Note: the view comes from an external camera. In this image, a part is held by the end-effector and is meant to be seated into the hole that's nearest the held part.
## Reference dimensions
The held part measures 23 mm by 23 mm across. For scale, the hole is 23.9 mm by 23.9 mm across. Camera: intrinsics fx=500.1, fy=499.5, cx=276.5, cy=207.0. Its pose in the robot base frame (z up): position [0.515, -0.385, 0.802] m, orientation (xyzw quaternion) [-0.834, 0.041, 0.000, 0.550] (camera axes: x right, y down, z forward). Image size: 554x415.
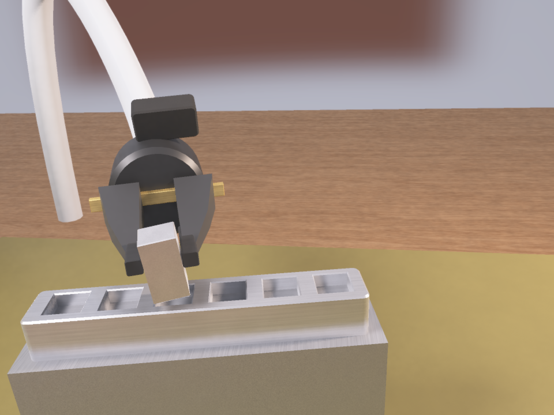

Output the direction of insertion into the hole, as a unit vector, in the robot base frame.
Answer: [0.00, 0.00, -1.00]

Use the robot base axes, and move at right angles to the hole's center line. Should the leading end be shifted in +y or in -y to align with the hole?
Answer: +y

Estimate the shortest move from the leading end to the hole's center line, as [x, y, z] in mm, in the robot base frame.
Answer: [0.1, 8.7, 0.0]

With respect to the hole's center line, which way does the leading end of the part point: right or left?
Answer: right

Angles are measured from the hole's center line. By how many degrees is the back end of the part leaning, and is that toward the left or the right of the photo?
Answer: 5°, toward the left.

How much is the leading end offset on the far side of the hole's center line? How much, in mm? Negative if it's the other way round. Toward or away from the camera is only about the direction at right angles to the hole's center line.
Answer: -8.5

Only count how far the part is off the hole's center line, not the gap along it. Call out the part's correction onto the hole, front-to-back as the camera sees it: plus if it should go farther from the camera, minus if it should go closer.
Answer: +8.5 mm

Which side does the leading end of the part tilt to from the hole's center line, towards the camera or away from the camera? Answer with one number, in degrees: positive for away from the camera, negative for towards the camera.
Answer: 1

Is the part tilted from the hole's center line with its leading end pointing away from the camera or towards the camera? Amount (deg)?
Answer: 1 degree away

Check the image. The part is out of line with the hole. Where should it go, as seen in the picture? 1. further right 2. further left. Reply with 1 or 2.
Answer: 1

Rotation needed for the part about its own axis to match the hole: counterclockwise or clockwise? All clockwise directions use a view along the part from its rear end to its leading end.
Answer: clockwise
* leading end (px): (171, 290)
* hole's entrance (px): (174, 294)
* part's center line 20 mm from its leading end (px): (164, 264)
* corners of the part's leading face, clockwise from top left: (154, 285), (186, 277), (189, 295), (155, 304)
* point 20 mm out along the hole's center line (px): (171, 268)
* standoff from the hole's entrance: 8.6 mm
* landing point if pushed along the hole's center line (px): (173, 301)
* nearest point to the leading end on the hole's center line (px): (173, 283)
